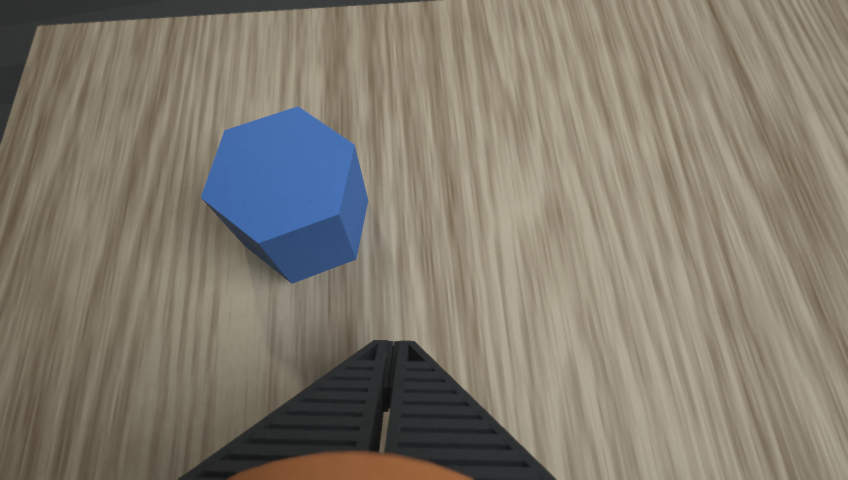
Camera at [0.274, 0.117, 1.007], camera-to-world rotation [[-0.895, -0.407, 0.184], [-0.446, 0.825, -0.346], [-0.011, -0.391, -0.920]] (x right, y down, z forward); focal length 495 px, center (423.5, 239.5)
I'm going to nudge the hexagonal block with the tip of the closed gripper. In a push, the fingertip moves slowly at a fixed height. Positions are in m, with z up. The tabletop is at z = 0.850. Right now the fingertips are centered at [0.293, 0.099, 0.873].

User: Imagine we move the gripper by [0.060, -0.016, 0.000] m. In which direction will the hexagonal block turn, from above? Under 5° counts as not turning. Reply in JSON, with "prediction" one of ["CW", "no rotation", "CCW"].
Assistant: {"prediction": "CW"}

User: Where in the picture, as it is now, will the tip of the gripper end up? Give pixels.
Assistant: [244, 214]
